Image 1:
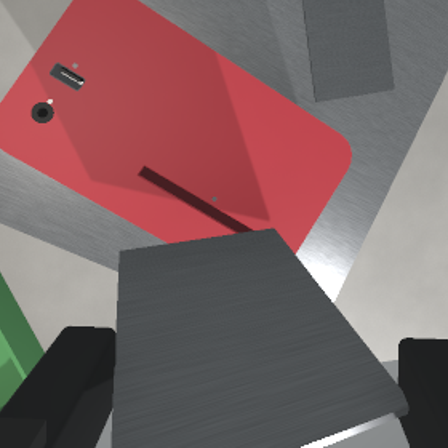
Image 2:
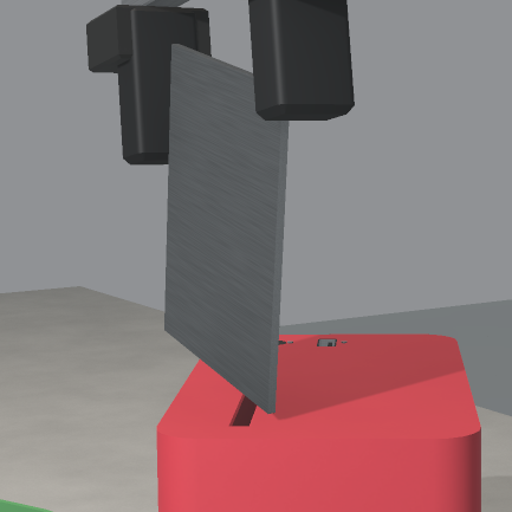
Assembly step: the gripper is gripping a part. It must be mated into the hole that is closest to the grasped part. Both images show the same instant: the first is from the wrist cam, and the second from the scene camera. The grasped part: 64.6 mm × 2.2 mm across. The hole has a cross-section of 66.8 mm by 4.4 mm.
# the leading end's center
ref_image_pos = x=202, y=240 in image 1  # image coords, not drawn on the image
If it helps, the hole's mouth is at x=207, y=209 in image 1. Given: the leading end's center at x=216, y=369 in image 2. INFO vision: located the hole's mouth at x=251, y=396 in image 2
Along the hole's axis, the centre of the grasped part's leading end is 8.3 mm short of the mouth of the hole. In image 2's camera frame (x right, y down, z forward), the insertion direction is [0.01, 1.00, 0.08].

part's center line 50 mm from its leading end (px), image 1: x=236, y=331
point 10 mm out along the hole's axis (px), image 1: x=207, y=219
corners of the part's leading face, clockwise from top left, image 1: x=121, y=250, x=272, y=227, x=272, y=232, x=120, y=255
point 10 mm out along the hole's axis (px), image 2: x=251, y=360
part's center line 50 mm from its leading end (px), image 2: x=222, y=190
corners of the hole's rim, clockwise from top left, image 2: x=254, y=371, x=269, y=371, x=248, y=426, x=230, y=426
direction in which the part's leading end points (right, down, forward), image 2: [-0.05, 0.97, 0.26]
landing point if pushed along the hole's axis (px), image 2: x=216, y=399
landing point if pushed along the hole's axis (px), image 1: x=202, y=231
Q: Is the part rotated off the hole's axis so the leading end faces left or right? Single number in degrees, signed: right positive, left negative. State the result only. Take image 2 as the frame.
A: -3
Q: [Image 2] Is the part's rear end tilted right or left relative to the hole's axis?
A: right
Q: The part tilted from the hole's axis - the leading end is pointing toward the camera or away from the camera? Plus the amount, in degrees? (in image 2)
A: away, 10°
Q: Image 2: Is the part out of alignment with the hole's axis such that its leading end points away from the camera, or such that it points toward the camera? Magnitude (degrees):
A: away, 10°
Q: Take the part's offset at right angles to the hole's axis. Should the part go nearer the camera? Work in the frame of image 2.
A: No
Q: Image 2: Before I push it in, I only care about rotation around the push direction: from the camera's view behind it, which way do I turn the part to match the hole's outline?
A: Clockwise
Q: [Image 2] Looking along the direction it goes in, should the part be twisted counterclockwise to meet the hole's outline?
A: No.
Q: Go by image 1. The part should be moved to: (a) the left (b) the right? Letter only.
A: b
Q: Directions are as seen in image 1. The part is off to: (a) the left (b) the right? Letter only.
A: a
